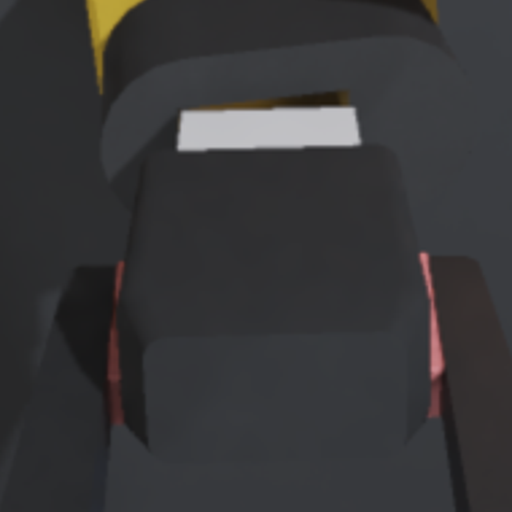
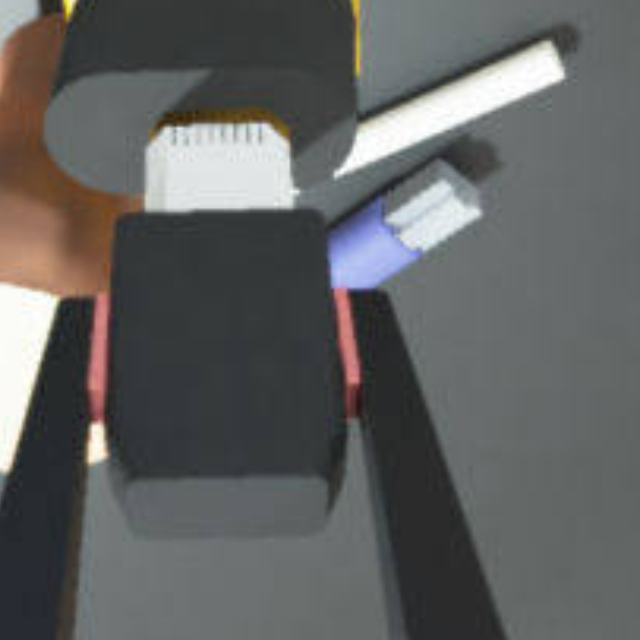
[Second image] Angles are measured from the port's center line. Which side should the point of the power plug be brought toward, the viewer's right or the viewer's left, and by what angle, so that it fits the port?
The viewer's right, 5°
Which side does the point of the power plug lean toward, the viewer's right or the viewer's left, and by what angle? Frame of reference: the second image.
The viewer's left, 5°
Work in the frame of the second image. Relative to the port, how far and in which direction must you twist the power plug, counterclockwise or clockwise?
Twist it 4° counterclockwise.
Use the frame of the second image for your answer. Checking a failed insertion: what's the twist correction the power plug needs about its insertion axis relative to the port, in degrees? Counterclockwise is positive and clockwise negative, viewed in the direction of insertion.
4°
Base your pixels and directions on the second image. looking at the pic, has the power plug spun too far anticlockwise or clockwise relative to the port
clockwise
